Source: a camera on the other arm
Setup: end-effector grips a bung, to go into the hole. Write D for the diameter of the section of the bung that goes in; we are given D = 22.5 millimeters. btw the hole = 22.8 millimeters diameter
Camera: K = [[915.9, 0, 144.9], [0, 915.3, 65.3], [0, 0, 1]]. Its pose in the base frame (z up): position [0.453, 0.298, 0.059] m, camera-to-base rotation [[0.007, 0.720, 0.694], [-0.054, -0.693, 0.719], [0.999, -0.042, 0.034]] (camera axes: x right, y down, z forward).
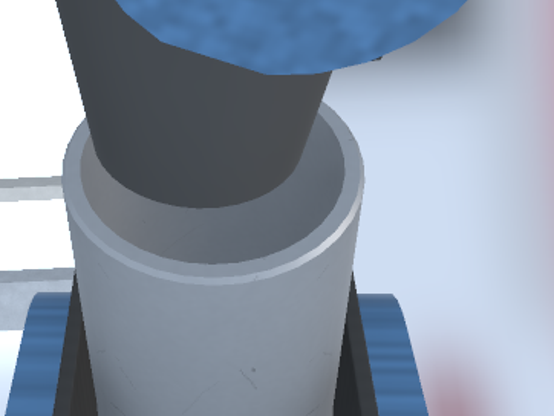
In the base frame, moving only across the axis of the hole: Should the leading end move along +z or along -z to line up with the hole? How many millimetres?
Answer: +z, 1.3 mm

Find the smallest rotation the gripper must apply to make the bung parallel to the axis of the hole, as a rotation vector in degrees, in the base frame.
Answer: [0, -3, 3]

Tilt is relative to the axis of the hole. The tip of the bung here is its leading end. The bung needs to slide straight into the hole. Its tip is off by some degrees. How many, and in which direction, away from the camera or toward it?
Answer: 3 degrees, toward the camera.

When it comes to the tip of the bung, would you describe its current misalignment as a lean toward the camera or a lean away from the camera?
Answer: Toward

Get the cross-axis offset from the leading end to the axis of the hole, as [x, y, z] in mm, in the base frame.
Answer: [0.1, 2.2, 1.3]

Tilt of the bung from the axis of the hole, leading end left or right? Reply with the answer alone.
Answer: left

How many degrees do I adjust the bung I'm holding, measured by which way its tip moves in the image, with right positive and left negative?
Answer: 3°

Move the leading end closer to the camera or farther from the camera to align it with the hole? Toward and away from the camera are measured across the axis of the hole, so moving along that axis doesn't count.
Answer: farther

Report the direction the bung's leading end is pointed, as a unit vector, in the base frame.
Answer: [0.99, -0.13, -0.01]

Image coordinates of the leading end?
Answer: (197, 133)

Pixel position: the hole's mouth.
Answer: (211, 159)

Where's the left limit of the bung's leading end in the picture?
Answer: (93, 130)

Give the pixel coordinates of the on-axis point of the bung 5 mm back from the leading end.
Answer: (199, 84)

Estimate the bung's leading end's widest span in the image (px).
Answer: 210 px

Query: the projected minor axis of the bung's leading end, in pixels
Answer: 137 px

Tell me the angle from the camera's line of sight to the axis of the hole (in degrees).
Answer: 45 deg

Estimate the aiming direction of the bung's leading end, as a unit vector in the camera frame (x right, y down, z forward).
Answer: [0.00, 0.81, 0.59]

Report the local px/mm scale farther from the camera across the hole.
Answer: 8.2

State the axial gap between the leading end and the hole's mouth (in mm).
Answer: 5.3 mm

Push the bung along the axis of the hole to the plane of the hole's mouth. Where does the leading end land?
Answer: (198, 178)
